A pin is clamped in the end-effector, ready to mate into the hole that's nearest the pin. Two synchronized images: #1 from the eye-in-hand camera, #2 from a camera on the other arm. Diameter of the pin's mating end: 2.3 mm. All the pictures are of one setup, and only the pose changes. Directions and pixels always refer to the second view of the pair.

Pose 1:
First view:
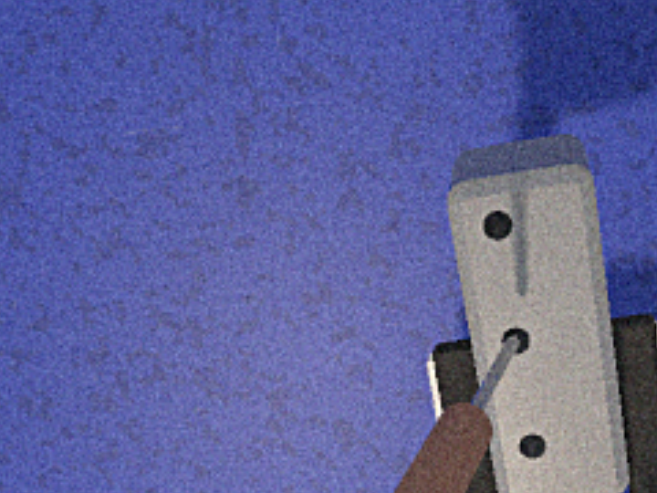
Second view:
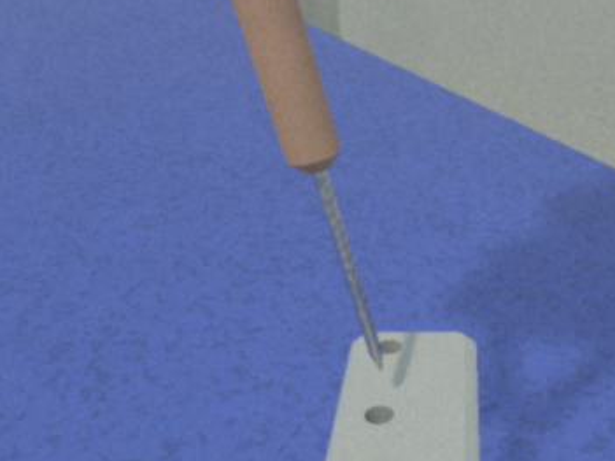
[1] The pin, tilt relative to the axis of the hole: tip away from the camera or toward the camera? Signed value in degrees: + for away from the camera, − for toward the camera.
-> -4
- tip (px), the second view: (381, 370)
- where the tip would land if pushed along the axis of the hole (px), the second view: (384, 401)
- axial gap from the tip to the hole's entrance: 6.6 mm

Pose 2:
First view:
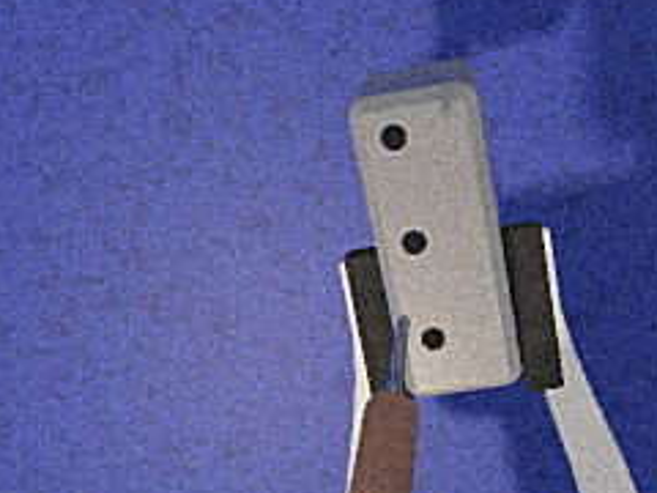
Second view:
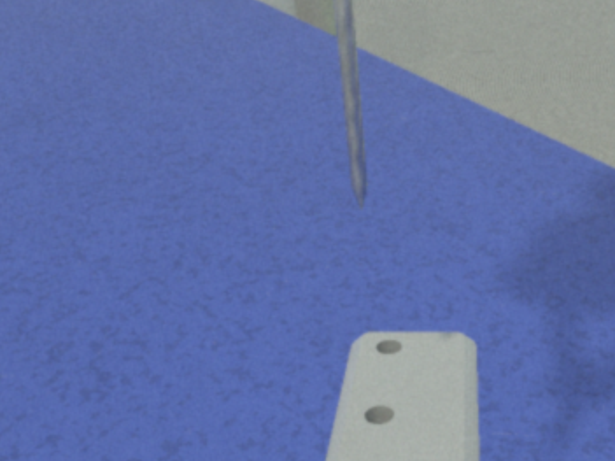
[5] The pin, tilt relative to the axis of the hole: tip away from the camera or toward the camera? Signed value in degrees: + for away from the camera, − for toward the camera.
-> 0
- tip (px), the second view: (361, 209)
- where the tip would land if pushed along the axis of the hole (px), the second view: (379, 414)
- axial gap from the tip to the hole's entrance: 36.7 mm
